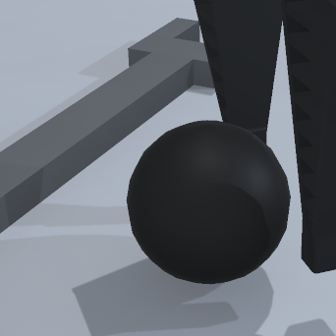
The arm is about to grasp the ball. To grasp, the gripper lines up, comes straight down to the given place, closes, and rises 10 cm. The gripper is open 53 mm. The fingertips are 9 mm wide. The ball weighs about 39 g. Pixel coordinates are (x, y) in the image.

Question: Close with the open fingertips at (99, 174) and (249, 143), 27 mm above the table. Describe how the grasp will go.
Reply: It slips out as the fingers close.
